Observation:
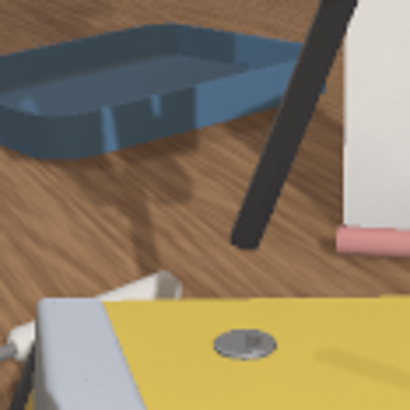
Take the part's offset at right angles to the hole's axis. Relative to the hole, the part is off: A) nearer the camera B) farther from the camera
B
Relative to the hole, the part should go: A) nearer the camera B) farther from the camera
A
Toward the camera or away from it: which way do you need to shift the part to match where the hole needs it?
Toward
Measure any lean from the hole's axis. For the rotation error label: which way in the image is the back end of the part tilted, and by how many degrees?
Right, 19°
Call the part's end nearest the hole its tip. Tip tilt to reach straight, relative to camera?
11° toward the camera.
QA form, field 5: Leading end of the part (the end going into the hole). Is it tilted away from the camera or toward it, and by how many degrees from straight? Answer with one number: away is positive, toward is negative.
11°
